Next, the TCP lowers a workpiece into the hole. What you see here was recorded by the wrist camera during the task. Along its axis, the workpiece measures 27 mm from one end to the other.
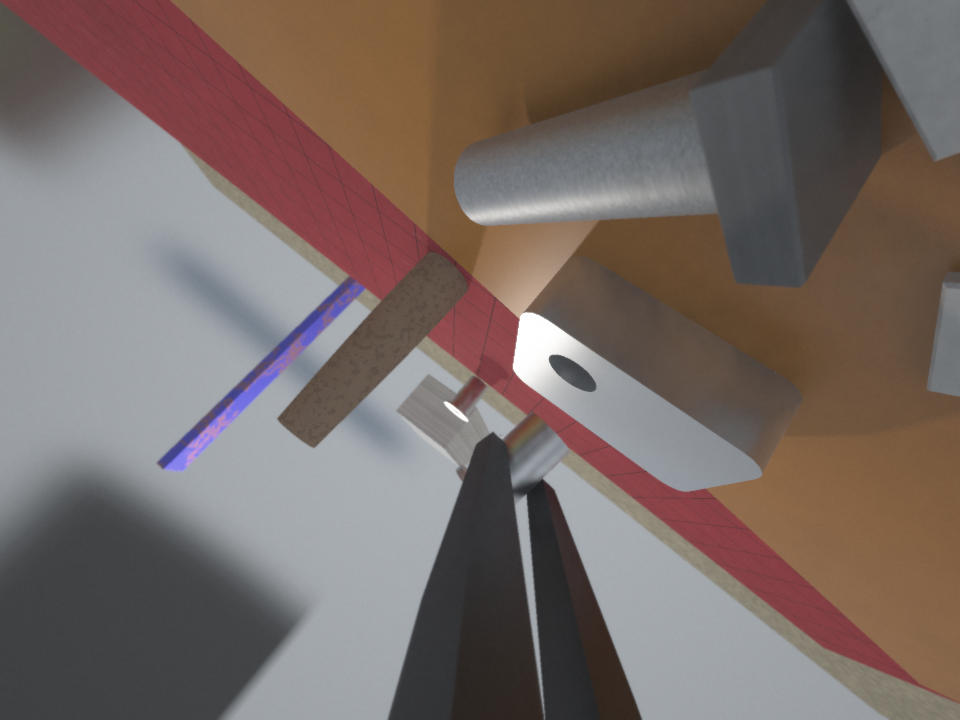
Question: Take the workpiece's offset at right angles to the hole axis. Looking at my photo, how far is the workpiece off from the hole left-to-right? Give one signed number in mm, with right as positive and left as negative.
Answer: +5.1 mm
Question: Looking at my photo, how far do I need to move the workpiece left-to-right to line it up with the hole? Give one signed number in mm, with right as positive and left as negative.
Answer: -5.1 mm
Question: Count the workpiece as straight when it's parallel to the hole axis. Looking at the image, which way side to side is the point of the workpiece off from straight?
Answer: Right
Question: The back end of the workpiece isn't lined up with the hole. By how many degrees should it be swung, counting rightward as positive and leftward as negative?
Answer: +10°
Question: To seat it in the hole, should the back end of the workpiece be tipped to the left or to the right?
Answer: right
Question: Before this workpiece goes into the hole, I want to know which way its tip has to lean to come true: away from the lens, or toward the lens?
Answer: Away from the lens
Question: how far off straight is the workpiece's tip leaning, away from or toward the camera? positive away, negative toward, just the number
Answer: -8°
